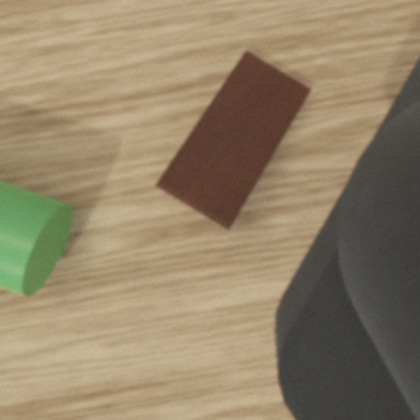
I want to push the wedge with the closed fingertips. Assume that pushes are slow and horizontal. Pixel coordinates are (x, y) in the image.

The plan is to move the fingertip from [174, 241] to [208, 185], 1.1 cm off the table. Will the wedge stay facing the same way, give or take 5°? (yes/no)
yes
